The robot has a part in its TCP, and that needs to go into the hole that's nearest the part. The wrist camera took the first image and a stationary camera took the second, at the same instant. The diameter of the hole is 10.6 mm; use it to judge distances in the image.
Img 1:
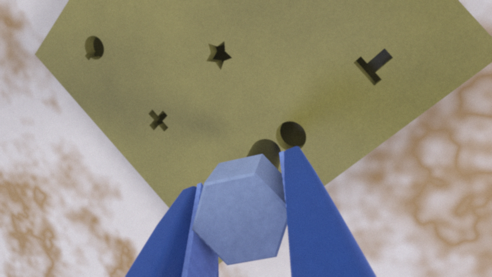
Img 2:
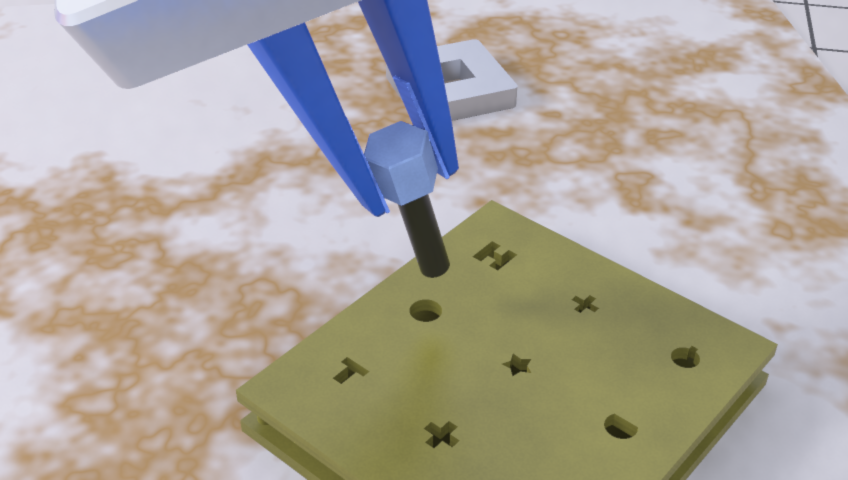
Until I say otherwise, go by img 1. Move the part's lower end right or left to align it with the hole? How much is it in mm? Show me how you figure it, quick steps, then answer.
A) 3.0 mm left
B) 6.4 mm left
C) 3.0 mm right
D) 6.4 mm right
Tip at x=265, y=153, hole at x=290, y=136
Gap along the axis ≈ 17.4 mm
Pushed straight in, it lands at x=282, y=137
Its miss has a component of 8.5 px left
Scale that way ≈ 2.86 px/mm
Offset = 8.5 / 2.86 = 3.0 mm
So: C

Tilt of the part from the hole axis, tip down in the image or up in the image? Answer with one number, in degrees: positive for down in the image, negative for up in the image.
6
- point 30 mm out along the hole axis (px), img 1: x=261, y=167
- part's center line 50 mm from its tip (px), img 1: x=243, y=214
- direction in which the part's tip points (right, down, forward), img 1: [0.13, -0.20, 0.97]
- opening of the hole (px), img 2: x=425, y=310
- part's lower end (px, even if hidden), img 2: x=435, y=268
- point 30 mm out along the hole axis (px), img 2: x=426, y=238
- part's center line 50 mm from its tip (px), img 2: x=397, y=152
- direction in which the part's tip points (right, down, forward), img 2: [0.22, 0.67, 0.71]
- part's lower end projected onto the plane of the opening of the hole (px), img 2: x=434, y=308
